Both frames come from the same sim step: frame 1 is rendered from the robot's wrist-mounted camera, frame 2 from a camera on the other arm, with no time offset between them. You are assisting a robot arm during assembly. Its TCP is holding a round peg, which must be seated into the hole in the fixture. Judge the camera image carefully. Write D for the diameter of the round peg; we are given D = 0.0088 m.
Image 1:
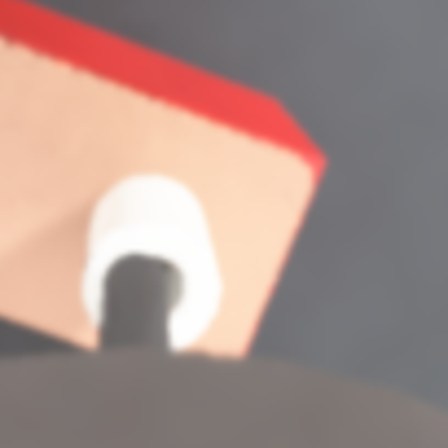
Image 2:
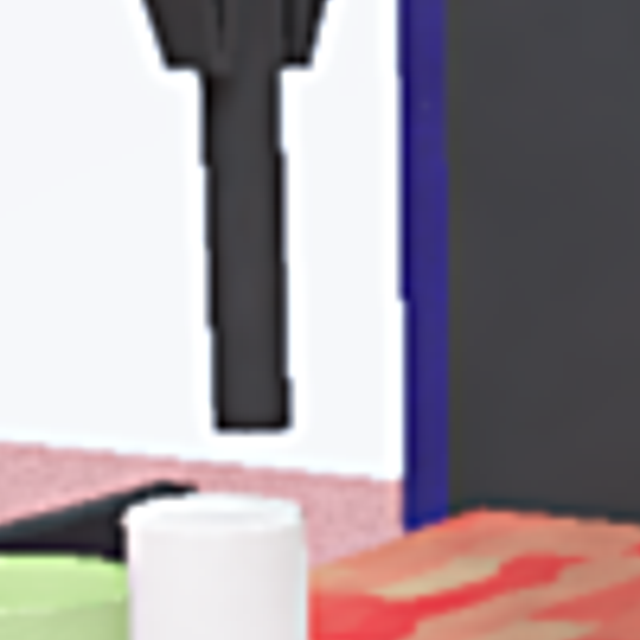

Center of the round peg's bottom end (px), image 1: (134, 282)
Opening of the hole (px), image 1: (150, 290)
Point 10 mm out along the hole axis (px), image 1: (151, 311)
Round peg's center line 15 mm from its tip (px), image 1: (134, 317)
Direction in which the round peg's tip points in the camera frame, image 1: [-0.04, -0.18, 0.98]
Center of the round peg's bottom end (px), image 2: (252, 429)
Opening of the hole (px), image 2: (215, 511)
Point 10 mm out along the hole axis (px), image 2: (211, 417)
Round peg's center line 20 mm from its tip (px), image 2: (245, 233)
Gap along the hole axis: 8.8 mm
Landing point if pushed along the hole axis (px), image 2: (255, 512)
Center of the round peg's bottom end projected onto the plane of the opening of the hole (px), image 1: (134, 264)
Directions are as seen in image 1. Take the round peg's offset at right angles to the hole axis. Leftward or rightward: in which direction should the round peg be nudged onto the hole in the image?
Rightward
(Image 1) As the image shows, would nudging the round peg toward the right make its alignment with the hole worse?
No
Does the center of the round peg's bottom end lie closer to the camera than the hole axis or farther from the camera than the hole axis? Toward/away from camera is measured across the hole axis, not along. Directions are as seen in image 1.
Closer
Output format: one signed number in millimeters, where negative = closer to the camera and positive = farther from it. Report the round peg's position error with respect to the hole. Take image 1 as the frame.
-3.8
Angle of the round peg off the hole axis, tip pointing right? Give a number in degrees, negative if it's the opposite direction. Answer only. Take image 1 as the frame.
0
